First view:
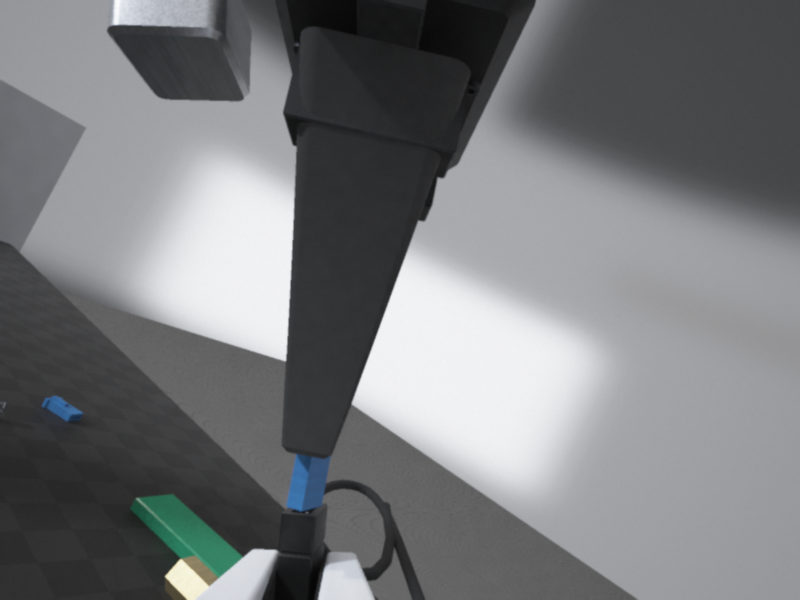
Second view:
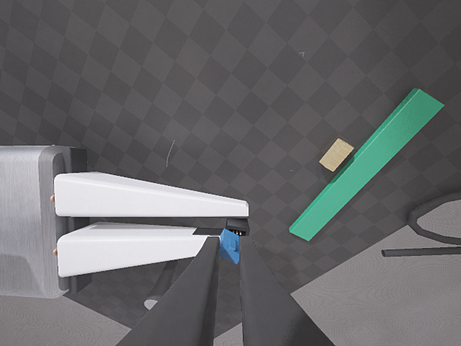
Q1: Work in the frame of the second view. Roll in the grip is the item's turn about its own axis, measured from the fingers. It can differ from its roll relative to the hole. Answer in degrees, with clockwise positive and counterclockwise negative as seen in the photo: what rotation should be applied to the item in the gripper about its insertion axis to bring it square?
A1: -29°

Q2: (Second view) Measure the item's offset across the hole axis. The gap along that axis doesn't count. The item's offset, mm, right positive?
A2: -4.2 mm

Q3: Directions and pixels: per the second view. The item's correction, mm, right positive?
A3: 4.2 mm

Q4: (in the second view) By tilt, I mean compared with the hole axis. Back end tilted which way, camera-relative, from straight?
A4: Away from the camera.

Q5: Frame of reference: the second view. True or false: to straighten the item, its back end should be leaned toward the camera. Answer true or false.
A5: true

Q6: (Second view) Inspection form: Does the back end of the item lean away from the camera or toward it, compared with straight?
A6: The back end leans 6° away from the camera.

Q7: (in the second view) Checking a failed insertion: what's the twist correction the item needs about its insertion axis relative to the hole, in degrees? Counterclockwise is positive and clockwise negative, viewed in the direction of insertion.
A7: 19°

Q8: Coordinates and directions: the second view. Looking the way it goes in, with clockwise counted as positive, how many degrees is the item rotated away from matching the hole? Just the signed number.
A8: +19
